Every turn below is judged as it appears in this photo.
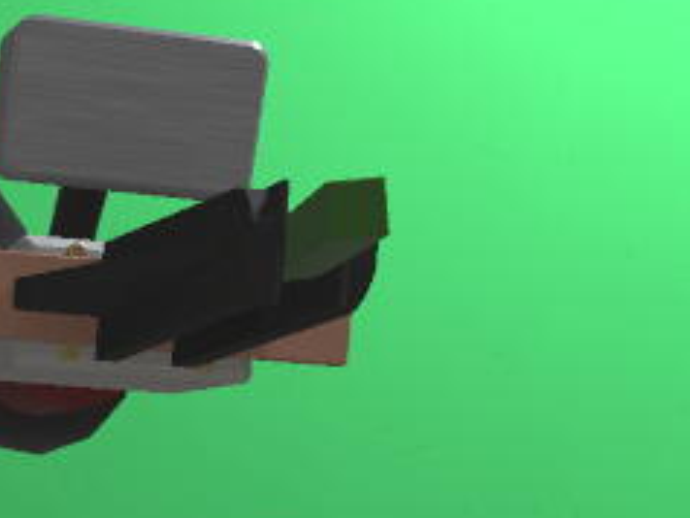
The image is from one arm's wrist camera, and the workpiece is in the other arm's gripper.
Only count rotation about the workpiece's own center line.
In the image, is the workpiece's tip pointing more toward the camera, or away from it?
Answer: toward
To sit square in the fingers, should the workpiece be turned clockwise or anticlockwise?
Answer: clockwise
